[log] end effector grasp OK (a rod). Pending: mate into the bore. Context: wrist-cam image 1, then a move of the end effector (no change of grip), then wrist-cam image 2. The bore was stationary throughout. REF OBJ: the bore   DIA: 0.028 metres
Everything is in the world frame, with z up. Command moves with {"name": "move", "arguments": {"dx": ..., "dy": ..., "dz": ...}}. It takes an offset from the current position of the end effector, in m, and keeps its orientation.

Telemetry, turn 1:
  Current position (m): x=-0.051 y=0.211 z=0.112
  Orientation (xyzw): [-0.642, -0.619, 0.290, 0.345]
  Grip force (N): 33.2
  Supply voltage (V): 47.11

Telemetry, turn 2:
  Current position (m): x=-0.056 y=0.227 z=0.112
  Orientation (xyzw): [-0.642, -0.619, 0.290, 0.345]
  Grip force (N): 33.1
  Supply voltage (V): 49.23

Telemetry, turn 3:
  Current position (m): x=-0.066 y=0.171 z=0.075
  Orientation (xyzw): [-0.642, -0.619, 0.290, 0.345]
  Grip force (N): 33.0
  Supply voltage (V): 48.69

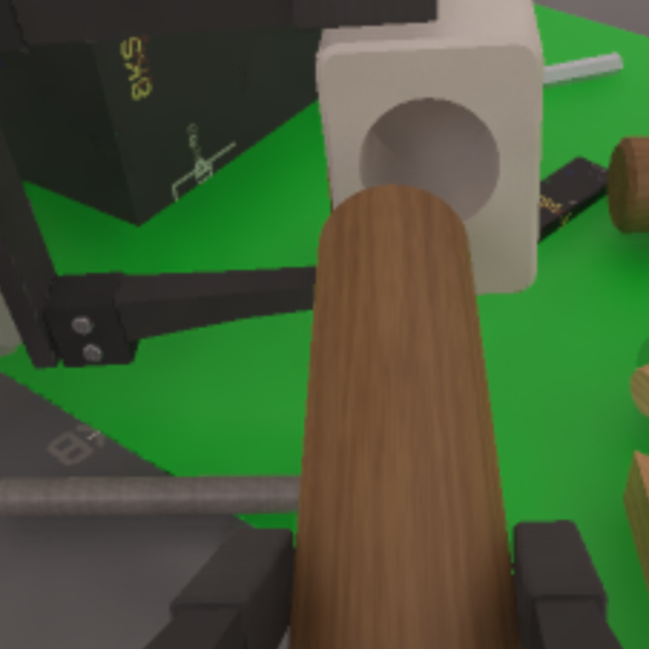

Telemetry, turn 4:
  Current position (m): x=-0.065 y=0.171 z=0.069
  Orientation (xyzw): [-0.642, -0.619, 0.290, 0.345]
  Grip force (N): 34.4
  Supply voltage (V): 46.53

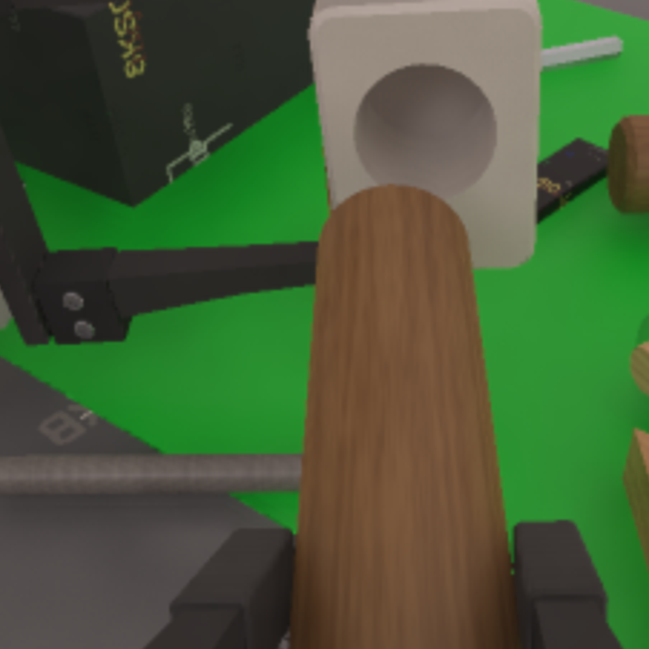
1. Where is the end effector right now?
x=-0.065 y=0.171 z=0.069

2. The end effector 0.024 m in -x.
{"name": "move", "arguments": {"dx": -0.024, "dy": 0.000, "dz": 0.000}}
